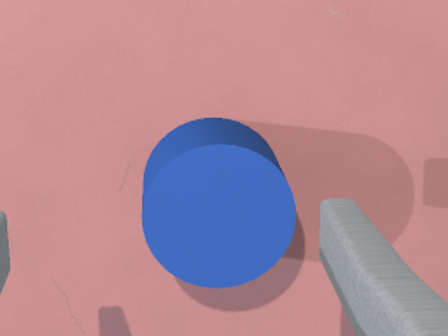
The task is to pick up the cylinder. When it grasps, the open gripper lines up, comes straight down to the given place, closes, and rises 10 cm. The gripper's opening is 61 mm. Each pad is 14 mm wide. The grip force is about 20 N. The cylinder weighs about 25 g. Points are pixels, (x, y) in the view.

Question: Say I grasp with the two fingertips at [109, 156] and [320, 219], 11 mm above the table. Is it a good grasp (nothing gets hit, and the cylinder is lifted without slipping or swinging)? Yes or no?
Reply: Yes
